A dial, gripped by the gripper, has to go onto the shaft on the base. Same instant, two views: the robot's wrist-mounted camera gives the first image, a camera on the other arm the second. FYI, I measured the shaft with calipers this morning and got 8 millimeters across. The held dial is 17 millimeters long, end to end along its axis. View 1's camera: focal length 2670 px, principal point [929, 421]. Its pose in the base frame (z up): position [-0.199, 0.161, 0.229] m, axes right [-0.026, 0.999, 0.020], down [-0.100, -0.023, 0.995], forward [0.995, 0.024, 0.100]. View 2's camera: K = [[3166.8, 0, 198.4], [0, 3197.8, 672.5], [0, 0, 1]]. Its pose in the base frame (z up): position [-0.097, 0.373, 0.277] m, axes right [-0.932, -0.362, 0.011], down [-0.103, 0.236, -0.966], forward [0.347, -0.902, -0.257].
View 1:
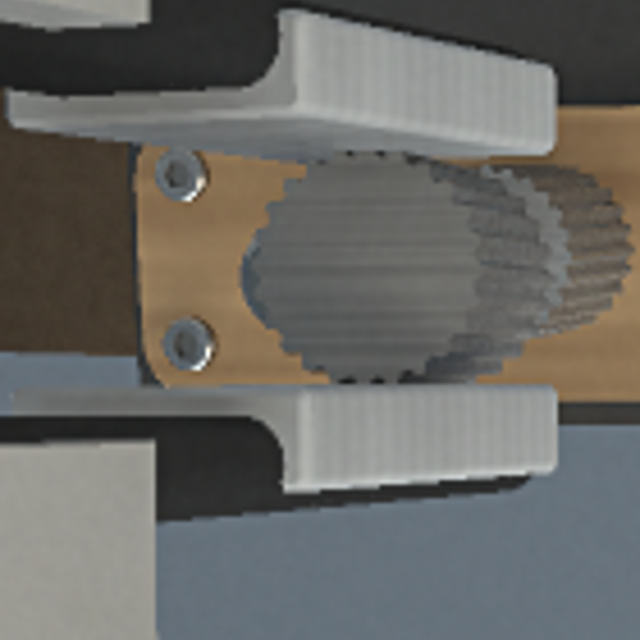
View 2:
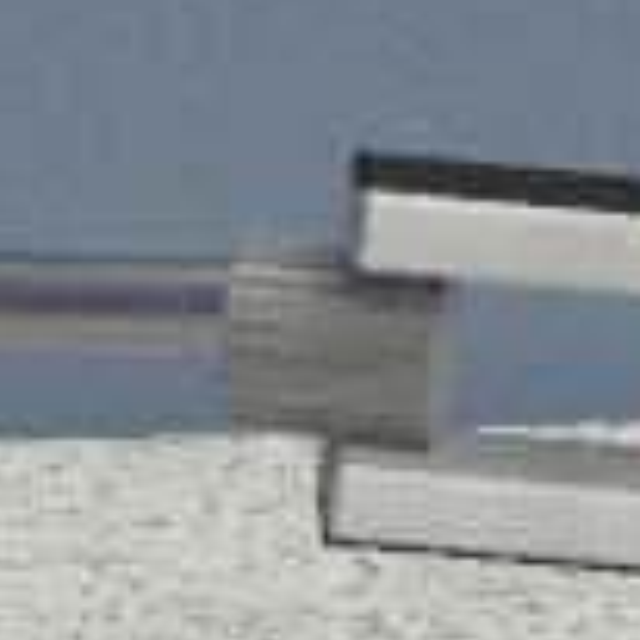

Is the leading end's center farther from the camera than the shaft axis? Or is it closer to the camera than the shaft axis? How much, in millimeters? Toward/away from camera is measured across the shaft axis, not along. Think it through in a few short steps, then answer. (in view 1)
View 1: leading end at [447, 276], shaft at [286, 278]
View 2: leading end at [239, 330], shaft at [245, 306]
Let g be the gap along the axis, d the offset away from view 1's camera, and s the offset downward in view 1
s ≈ 1.2 mm
In view 1 it looks -11.2 mm out along the axis: 0.43 g + 0.9 d - 0.01 s = -11.2
In view 2 it looks -0.4 mm out along the axis: 0.99 g + 0.11 d - 0.03 s = -0.4
Solving: g = 1.1 mm, d = -12.9 mm
Answer: 12.9 mm closer

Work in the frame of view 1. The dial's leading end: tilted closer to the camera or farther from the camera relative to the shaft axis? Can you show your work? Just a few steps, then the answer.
If it were straight, the dial would be seen about 22° from end-on
It's seen about 18° from end-on
Its rear end leans 22 - 18 = 4° closer to the camera, so its leading end points farther from the camera
Answer: farther

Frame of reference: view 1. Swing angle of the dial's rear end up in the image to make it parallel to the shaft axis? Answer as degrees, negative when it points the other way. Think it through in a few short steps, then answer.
Leading end at [447, 276]
10 mm back along its center line: [401, 271]
If it were straight, that would be at [390, 283]
The difference has a component of 11.1 px up in the image
At about 14.82 px/mm, that's 11.1 / 14.82 = 0.7 mm
Its rear end leans asin(0.7 / 10) = 4° that way, so its leading end points down in the image
Answer: -4
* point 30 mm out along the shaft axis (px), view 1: [70, 303]
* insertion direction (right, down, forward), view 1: [0.21, -0.10, 0.97]
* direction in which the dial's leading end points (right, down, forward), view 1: [0.13, -0.02, 0.99]
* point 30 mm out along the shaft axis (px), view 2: [597, 317]
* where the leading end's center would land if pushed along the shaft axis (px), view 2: [226, 330]
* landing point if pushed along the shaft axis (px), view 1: [453, 275]
